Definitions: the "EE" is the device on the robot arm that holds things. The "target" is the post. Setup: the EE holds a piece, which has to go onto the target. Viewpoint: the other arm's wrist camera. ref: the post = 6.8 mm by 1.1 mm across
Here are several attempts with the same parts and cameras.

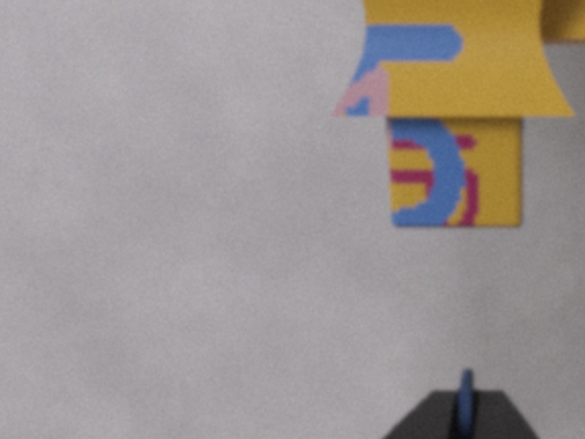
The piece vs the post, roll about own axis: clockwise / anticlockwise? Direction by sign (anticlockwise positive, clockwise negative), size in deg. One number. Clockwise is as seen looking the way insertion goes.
0
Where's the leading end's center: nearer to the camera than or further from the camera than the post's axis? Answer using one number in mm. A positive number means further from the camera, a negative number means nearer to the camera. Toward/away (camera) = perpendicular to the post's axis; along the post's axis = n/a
0

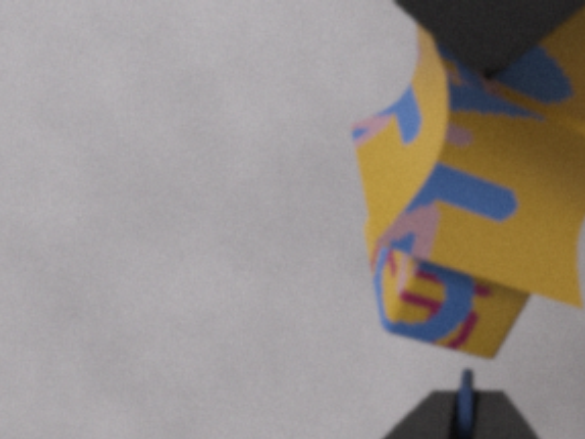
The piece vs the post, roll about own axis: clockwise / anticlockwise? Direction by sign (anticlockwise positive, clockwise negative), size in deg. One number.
18
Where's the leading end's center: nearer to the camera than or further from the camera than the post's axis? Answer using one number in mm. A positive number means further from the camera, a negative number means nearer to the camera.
-1

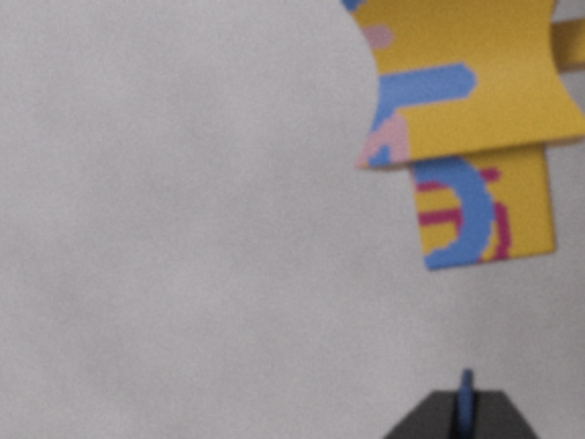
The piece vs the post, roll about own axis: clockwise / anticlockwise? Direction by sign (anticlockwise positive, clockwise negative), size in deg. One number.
0
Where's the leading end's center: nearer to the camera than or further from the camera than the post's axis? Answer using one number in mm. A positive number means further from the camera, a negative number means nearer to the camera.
-3

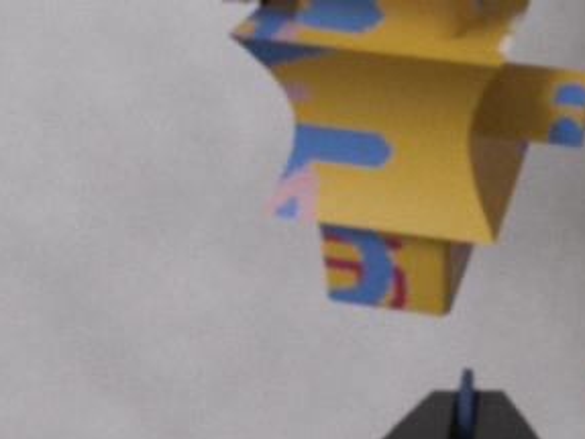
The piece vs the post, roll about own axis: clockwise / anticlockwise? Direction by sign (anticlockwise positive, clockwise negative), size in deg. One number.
-9

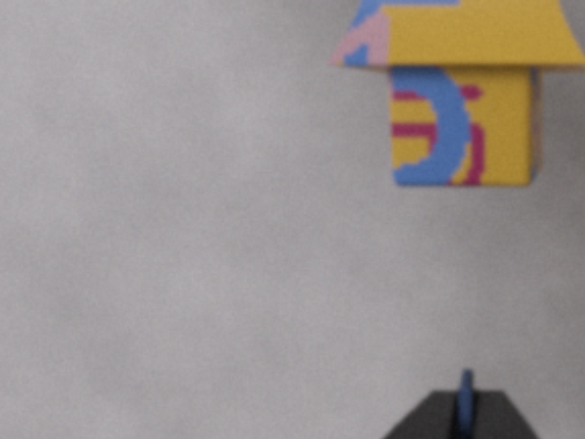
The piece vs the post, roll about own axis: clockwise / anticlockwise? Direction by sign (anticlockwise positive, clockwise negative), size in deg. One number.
-4
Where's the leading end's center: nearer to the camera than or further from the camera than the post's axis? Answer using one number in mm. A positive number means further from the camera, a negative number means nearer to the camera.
-4

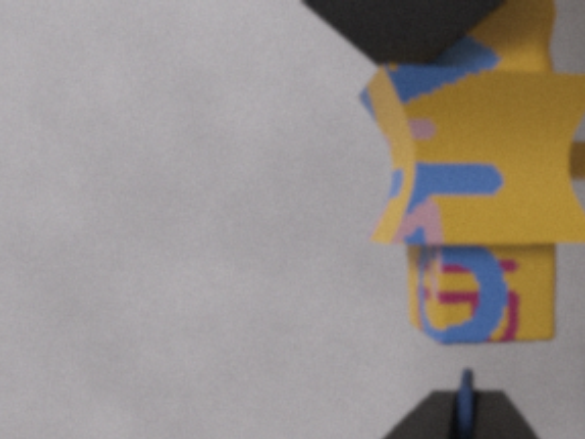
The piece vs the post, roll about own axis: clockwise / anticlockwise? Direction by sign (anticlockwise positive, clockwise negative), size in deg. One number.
15
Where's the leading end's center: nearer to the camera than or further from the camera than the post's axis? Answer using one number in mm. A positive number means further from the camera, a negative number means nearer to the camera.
1

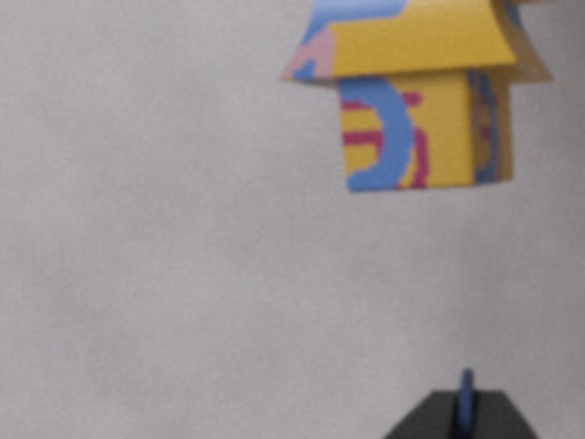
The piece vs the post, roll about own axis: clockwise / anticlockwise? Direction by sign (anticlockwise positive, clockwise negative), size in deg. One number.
-11
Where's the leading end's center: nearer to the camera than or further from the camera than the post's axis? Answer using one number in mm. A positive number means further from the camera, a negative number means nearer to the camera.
-1

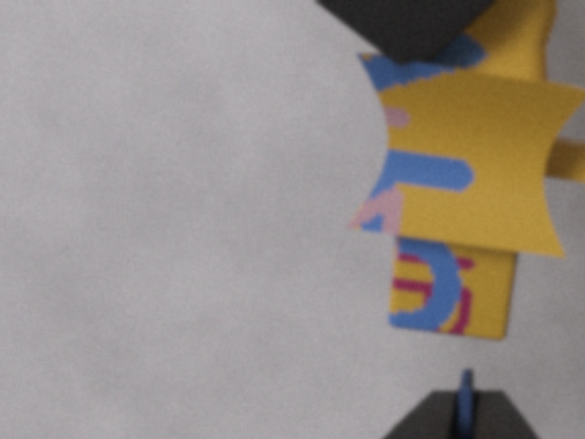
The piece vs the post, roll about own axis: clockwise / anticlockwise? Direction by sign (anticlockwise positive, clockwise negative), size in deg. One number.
3
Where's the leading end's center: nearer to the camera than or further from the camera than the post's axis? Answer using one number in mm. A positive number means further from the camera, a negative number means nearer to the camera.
4
